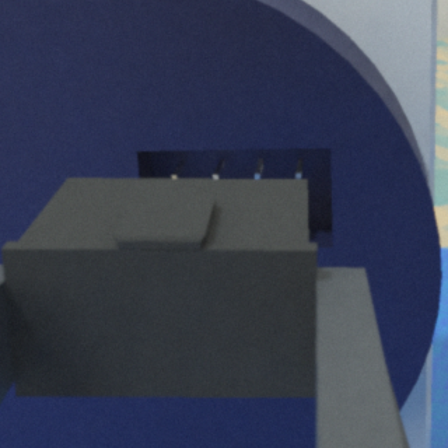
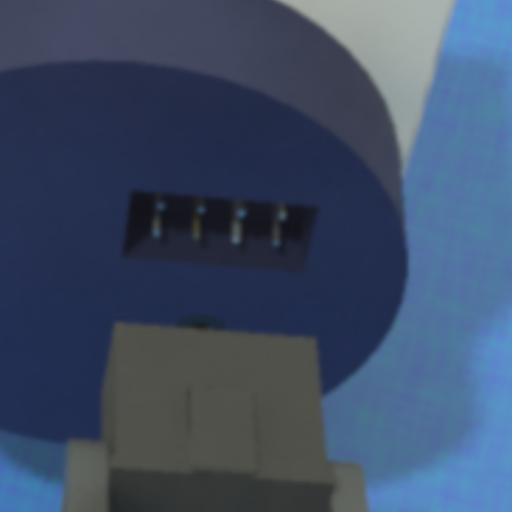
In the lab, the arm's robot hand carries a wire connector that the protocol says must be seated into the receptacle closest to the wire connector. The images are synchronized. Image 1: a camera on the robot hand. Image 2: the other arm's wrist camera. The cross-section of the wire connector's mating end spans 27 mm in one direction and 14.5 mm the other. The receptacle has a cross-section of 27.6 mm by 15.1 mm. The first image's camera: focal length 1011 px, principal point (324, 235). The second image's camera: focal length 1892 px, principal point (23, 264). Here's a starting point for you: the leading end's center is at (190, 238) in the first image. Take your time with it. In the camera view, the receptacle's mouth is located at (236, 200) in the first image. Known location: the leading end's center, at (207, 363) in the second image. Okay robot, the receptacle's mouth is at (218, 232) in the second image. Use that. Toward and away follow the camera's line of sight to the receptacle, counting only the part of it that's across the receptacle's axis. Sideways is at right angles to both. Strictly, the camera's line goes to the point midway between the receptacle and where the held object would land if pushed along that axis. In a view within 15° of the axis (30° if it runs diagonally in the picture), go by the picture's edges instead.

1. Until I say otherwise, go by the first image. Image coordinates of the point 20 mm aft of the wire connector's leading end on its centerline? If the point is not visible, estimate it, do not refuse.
(168, 307)

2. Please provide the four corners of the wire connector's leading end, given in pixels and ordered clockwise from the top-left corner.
(68, 177), (307, 178), (306, 296), (77, 295)

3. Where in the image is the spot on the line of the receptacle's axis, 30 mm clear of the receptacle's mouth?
(209, 282)

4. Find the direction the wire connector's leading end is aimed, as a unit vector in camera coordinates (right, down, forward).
[-0.02, -0.33, 0.94]

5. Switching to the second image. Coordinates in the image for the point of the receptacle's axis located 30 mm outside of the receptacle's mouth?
(217, 392)

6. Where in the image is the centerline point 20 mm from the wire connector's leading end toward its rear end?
(212, 482)

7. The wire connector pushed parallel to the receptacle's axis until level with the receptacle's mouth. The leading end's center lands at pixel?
(209, 208)

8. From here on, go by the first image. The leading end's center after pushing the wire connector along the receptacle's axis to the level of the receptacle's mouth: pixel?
(220, 166)

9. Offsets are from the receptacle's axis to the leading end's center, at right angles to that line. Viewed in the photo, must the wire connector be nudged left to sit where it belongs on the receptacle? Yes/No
No

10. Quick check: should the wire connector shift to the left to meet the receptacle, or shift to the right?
It should shift to the right.

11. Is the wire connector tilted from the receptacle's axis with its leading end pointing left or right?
Left

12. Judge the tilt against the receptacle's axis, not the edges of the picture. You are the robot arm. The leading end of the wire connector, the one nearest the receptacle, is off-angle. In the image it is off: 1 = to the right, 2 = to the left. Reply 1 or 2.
2

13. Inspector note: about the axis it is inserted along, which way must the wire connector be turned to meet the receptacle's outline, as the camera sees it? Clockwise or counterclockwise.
counterclockwise

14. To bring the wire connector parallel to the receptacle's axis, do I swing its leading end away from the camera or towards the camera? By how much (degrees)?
Towards, 2°

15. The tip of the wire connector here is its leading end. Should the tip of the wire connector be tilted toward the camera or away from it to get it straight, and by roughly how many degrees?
Toward the camera, 2°

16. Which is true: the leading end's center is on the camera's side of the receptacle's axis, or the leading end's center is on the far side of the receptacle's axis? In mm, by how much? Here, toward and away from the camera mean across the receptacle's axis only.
Camera's side, 4 mm

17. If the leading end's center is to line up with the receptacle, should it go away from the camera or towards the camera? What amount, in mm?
Away, 4 mm

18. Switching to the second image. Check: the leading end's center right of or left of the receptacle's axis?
Left

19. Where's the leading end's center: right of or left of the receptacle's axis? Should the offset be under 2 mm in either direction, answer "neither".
neither

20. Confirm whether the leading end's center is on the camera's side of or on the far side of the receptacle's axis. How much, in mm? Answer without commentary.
Camera's side, 5 mm

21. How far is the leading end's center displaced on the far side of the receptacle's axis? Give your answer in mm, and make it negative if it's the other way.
-5
